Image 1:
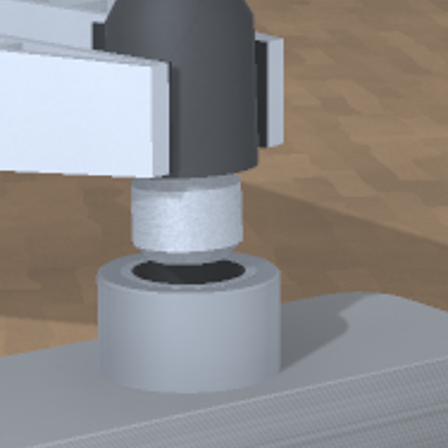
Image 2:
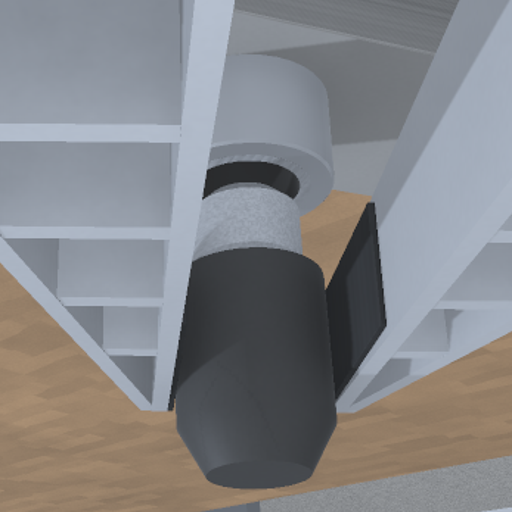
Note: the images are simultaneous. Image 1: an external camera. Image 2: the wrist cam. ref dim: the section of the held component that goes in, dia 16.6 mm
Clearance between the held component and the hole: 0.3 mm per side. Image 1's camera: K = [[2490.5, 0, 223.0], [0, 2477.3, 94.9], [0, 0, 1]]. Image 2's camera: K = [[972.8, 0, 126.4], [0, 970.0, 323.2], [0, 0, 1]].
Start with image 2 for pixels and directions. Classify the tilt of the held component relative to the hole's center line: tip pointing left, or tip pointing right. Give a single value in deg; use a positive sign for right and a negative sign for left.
-1
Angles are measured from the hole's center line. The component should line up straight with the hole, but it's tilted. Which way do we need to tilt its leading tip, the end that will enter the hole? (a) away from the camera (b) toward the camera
b
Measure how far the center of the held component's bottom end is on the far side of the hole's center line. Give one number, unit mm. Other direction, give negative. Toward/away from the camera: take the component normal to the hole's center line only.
0.1
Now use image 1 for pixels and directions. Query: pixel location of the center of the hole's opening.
[188, 270]
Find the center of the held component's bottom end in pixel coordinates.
[188, 256]
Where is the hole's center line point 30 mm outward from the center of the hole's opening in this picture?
[187, 75]
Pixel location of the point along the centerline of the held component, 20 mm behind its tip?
[183, 125]
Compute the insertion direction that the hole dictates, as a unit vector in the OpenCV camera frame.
[0.00, 0.98, 0.18]
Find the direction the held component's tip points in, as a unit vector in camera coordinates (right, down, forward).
[0.04, 0.99, 0.15]
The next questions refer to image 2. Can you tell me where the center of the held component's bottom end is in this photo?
[243, 202]
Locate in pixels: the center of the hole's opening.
[243, 189]
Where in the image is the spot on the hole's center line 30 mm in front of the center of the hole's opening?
[251, 372]
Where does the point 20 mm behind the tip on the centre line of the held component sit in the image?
[250, 320]
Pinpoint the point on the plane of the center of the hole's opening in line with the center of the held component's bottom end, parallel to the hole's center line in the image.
[243, 190]
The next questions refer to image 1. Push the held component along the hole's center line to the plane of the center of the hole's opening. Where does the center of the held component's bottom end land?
[188, 270]
